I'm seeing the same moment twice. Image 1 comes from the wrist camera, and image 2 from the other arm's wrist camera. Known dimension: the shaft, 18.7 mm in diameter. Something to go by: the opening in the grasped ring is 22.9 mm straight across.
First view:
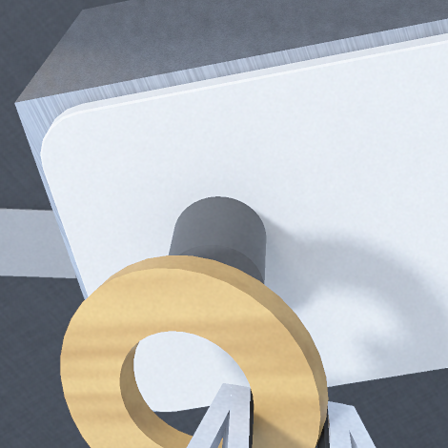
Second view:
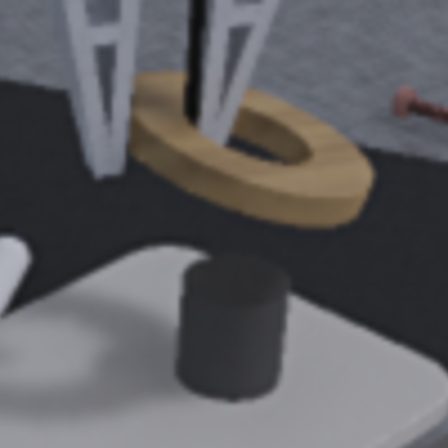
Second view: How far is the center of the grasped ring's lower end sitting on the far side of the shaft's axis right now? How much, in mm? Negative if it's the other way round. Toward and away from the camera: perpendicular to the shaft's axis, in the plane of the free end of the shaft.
+4.0
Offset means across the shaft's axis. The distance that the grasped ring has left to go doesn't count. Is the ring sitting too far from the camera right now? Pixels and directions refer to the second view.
Yes
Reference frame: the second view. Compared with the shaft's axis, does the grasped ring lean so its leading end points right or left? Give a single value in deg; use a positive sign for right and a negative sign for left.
-16
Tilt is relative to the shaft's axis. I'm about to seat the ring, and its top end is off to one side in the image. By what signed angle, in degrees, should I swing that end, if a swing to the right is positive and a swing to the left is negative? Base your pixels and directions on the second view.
-16°
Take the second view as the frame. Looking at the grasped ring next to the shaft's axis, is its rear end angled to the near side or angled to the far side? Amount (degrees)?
5° to the far side
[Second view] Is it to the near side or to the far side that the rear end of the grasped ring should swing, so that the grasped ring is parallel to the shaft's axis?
near side
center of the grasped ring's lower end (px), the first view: (197,378)
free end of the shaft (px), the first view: (213,289)
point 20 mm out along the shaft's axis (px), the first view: (204,355)
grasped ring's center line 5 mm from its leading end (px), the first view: (186,394)
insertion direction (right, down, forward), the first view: [0.00, -0.45, 0.89]
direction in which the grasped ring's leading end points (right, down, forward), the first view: [0.27, -0.32, 0.91]
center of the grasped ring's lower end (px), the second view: (236,160)
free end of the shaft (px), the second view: (236,280)
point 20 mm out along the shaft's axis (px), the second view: (245,175)
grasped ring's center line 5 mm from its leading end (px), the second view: (247,133)
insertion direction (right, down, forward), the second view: [0.00, 0.81, 0.58]
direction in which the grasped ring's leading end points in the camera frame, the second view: [-0.29, 0.80, 0.52]
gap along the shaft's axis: 20.6 mm
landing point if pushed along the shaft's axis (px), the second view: (226,268)
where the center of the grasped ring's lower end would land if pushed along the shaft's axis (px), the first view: (207,308)
